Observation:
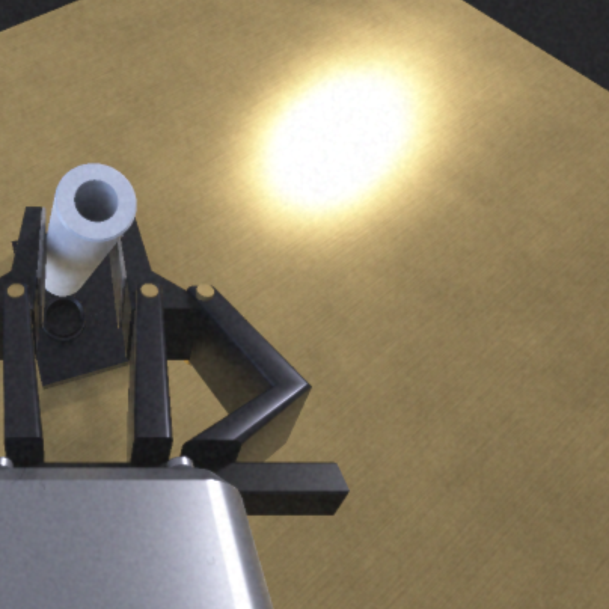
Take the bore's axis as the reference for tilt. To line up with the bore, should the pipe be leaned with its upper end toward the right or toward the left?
Its upper end should be leaned toward the left.
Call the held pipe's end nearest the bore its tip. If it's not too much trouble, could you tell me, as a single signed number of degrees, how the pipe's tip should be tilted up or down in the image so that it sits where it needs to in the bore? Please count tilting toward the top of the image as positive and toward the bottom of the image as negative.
-8°
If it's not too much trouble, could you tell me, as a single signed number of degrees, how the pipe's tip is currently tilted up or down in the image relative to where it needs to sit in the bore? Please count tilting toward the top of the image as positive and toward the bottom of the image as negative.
+8°
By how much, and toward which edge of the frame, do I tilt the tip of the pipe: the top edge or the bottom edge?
8° toward the bottom edge
